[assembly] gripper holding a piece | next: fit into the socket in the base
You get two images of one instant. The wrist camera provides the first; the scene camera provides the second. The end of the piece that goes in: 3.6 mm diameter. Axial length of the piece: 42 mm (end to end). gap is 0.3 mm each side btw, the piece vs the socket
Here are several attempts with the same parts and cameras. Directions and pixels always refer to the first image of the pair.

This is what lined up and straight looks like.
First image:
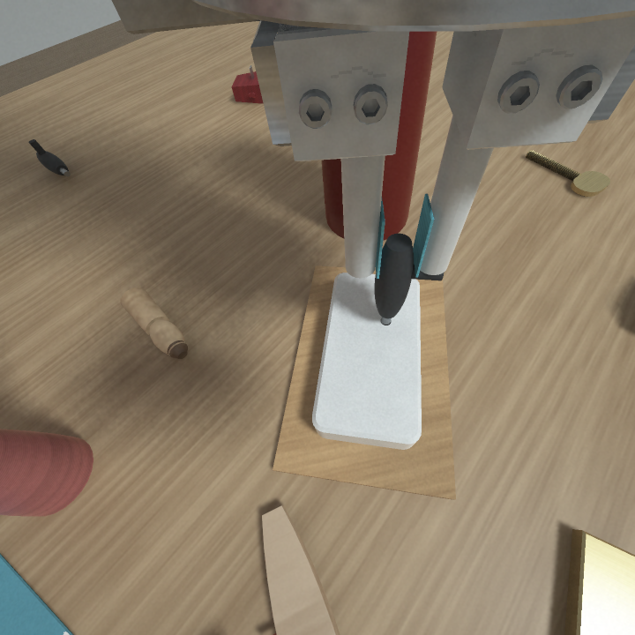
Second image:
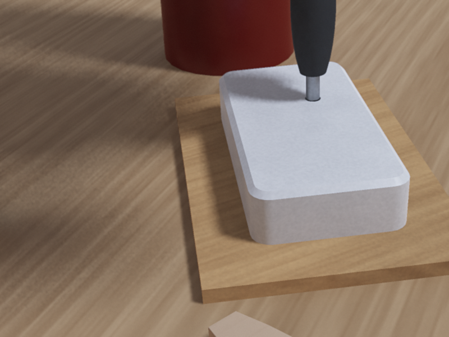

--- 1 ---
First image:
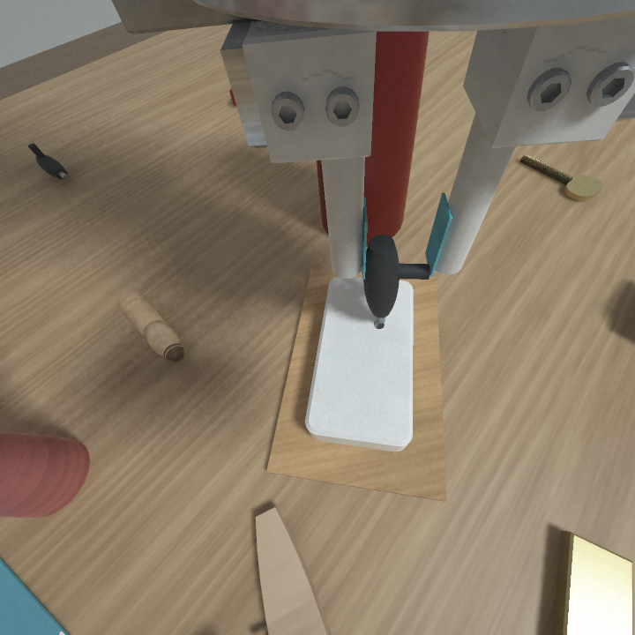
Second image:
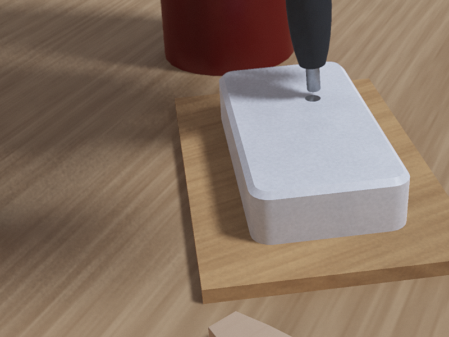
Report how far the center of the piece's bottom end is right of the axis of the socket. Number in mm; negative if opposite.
0.4

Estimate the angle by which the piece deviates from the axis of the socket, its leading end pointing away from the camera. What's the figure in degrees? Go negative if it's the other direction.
2

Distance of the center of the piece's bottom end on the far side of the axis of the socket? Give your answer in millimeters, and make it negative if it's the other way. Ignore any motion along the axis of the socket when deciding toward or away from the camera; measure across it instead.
1.0
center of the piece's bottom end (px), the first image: [380, 319]
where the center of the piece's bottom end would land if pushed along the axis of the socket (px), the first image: [380, 322]

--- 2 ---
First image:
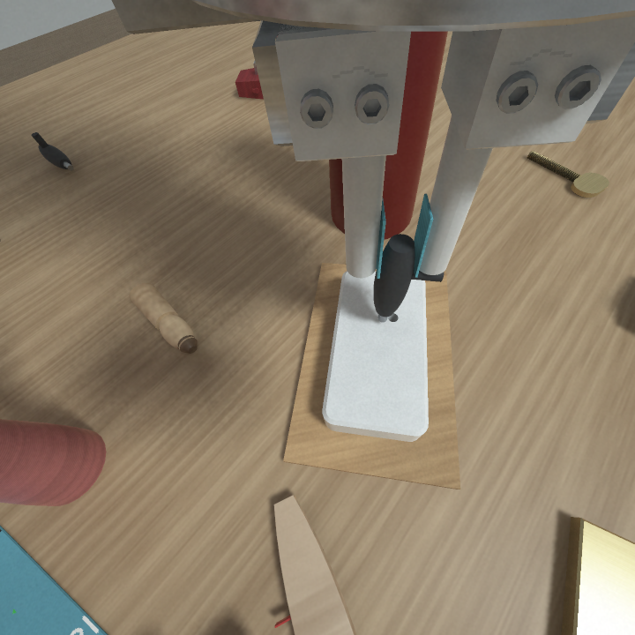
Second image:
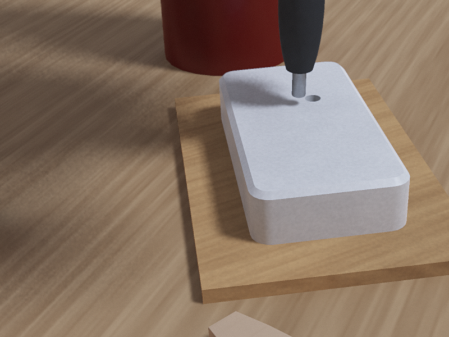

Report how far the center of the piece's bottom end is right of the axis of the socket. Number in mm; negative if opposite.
-3.8

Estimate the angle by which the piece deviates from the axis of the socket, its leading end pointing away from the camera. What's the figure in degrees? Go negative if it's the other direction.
1

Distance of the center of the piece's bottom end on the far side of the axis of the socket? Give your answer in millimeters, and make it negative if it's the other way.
-2.9
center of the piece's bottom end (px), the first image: [382, 318]
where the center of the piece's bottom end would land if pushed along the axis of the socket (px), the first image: [381, 321]

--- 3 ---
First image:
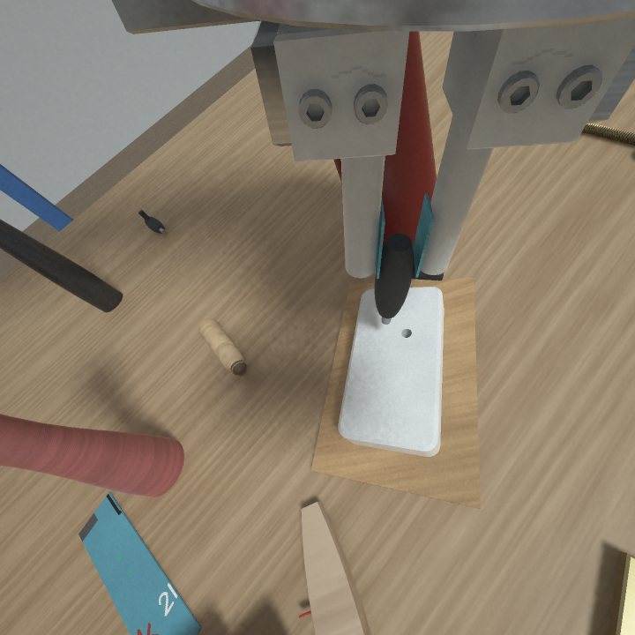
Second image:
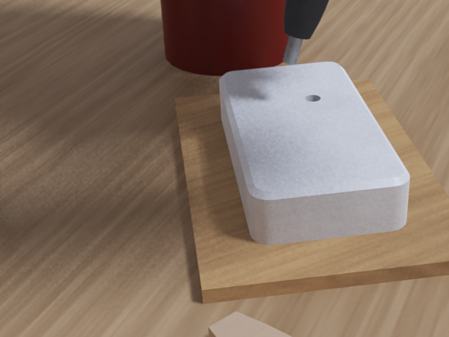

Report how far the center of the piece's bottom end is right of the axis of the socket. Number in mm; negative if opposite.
-5.8

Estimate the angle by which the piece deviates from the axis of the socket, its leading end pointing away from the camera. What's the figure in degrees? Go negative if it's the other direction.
5

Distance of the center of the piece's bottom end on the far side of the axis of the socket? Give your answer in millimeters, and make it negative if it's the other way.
1.9
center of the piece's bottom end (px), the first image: [385, 320]
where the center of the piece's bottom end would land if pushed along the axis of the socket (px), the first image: [391, 334]

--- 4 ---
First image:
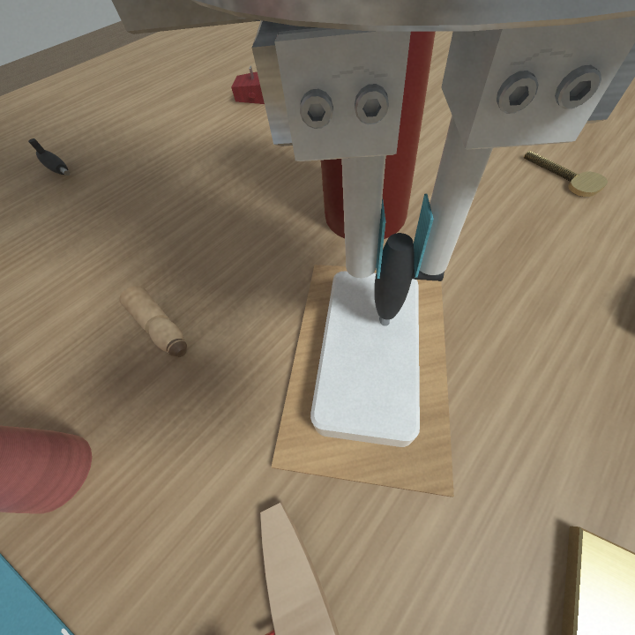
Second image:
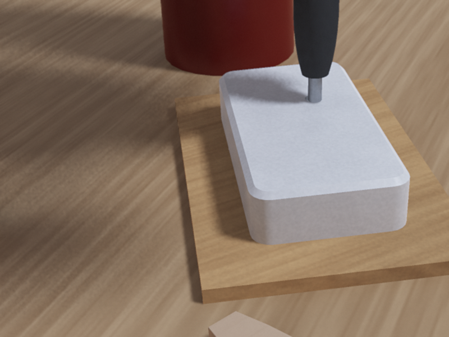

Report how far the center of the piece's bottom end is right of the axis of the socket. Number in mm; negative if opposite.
0.3

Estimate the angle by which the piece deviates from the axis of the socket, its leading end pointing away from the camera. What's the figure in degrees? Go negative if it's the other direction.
-1

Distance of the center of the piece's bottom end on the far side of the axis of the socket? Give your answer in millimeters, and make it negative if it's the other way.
-1.4
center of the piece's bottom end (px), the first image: [384, 322]
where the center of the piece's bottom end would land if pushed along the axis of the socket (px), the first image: [384, 322]
